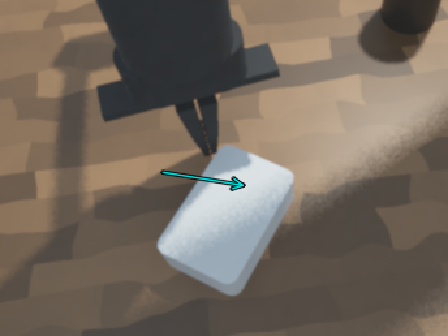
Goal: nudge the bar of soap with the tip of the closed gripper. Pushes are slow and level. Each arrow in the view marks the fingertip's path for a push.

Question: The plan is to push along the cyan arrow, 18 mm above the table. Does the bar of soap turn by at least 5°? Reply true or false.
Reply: true
